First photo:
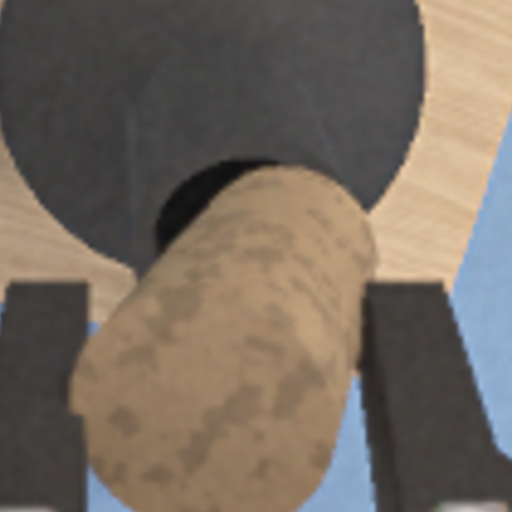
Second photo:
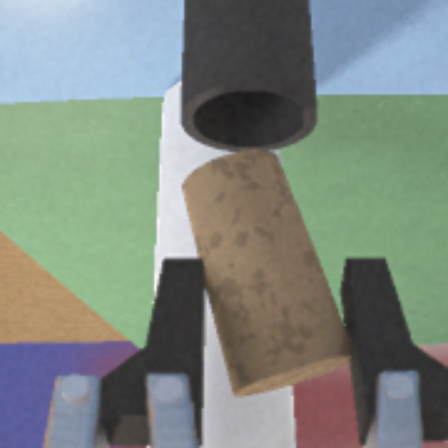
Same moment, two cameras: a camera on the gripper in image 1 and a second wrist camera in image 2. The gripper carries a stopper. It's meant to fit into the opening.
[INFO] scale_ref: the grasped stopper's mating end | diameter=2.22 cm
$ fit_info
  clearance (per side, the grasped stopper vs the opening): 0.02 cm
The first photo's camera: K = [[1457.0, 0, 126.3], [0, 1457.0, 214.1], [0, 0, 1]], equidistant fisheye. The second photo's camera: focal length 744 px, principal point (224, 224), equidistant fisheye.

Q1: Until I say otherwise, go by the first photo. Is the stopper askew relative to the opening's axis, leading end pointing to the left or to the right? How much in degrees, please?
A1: right, 15°

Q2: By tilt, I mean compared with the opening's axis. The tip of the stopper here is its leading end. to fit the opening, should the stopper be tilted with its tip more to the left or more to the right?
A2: left

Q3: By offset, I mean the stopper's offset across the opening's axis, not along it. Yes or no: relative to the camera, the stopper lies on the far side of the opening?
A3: No

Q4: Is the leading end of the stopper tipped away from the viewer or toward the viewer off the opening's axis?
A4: away

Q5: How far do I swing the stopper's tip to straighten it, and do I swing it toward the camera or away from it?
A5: 6°, toward the camera
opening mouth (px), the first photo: (246, 247)
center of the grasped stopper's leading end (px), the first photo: (287, 253)
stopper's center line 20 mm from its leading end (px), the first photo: (251, 322)
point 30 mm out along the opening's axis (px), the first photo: (269, 361)
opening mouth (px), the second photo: (248, 120)
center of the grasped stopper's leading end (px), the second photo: (230, 175)
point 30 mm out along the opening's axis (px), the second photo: (250, 261)
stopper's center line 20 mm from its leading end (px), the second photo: (260, 267)
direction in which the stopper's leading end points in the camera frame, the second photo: [-0.28, -0.90, 0.33]
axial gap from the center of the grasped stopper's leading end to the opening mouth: 10.6 mm
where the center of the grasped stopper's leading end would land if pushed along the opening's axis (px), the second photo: (230, 129)
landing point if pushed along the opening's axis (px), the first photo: (278, 219)
